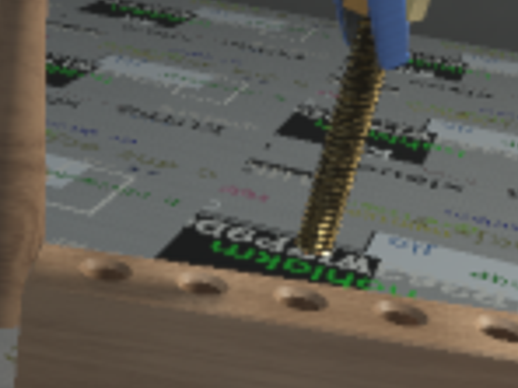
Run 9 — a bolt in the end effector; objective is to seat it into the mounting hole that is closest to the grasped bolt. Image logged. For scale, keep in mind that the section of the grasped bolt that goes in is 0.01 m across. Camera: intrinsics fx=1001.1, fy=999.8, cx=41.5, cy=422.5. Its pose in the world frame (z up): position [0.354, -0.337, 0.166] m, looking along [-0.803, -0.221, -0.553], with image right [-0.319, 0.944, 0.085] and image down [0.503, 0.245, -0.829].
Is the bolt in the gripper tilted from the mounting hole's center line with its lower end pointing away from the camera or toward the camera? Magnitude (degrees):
Toward, 1°
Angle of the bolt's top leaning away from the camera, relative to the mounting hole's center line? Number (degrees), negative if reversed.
1
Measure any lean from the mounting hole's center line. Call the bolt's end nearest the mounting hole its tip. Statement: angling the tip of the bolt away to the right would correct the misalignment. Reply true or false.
true
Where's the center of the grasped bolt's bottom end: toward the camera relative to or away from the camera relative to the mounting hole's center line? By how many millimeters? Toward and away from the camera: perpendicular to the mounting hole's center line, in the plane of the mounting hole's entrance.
Unclear from this view: somewhere between 10.0 mm toward and 0.0 mm. I'd look again from closer, or from another side.
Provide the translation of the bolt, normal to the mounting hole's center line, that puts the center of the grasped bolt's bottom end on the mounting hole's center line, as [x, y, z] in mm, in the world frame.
[-5.6, 0.1, 0.0]
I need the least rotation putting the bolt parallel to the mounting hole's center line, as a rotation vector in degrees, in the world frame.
[2, 1, 0]
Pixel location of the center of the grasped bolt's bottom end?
(313, 248)
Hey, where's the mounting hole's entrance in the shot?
(300, 298)
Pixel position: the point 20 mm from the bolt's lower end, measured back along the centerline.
(335, 172)
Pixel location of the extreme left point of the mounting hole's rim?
(280, 294)
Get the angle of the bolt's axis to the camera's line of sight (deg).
69°
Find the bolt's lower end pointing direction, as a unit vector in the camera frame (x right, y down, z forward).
[-0.12, 0.83, 0.55]
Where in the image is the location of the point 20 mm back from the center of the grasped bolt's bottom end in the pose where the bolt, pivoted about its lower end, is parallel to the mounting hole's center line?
(332, 172)
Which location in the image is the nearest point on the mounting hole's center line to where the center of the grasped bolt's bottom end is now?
(315, 240)
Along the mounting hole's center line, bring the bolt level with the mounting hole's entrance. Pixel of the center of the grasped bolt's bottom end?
(298, 307)
